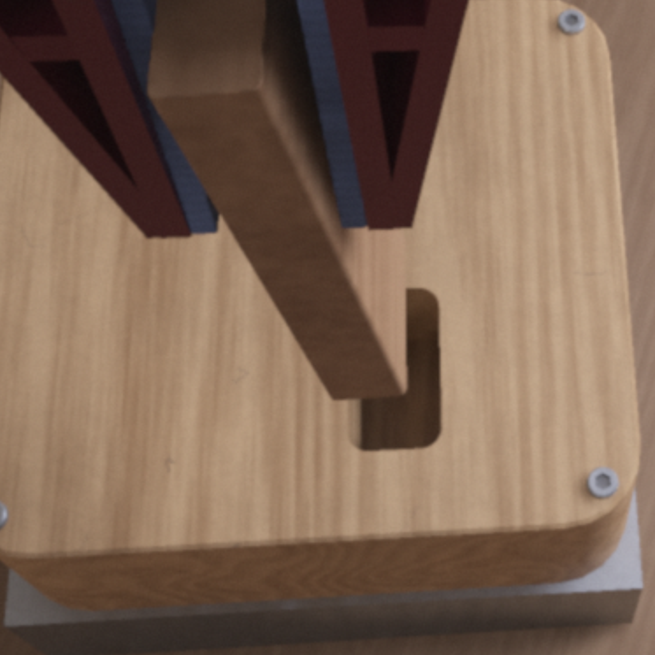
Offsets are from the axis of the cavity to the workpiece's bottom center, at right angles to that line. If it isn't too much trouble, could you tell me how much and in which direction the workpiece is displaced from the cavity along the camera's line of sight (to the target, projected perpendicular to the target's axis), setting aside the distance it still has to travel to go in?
10.6 mm toward the camera
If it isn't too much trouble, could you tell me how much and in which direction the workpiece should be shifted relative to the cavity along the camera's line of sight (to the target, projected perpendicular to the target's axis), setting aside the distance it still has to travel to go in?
10.6 mm away from the camera
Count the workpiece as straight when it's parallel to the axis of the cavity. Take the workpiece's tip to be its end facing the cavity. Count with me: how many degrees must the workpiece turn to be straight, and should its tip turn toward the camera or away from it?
2 degrees, away from the camera.
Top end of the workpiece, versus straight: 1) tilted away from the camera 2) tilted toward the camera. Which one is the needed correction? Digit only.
2
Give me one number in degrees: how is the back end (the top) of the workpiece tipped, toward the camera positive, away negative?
-2°
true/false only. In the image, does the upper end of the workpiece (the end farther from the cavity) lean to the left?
true
